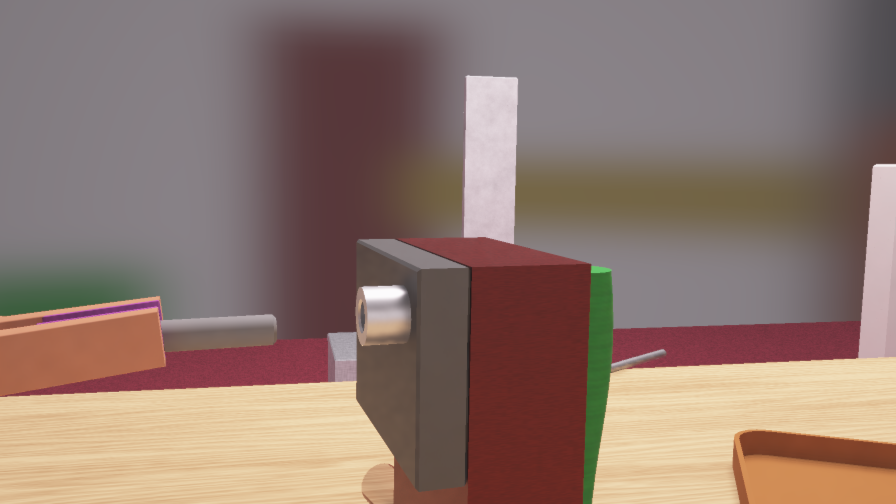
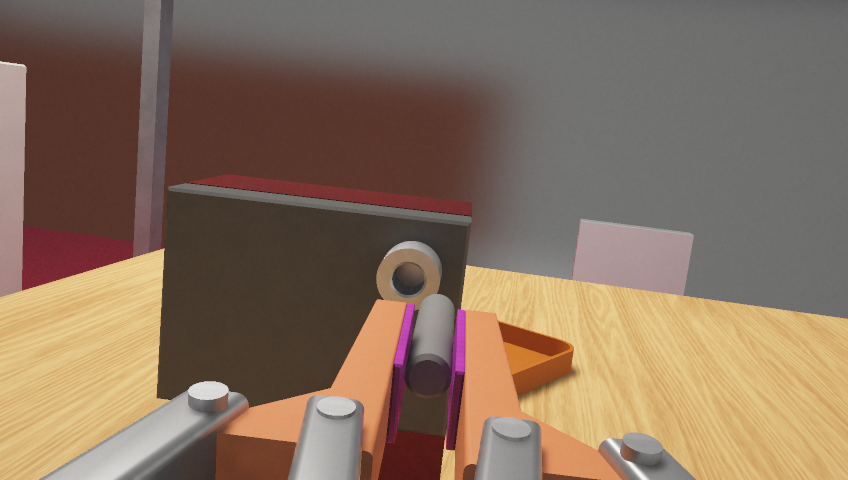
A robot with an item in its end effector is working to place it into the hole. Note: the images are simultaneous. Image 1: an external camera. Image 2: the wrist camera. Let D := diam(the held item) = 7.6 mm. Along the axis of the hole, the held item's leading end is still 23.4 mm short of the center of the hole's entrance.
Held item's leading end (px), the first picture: [275, 329]
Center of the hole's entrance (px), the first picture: [361, 316]
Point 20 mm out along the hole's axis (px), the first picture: [285, 319]
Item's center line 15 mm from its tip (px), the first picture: [212, 333]
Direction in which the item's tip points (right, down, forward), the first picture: [0.95, -0.03, 0.32]
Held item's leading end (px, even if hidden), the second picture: [436, 310]
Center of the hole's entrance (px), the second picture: [408, 279]
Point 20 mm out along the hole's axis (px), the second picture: [400, 298]
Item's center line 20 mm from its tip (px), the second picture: [433, 337]
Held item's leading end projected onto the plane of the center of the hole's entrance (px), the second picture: [441, 286]
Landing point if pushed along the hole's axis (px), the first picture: [367, 324]

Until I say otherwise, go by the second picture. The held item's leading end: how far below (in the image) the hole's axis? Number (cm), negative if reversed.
0.2

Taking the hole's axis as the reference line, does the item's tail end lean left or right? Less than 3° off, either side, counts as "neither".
neither

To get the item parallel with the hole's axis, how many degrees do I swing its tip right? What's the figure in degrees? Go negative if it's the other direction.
1

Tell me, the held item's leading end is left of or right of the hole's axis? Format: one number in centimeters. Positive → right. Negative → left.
0.8

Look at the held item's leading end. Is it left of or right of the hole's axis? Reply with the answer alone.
Right

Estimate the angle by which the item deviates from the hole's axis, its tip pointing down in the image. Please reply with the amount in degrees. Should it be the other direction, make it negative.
-1
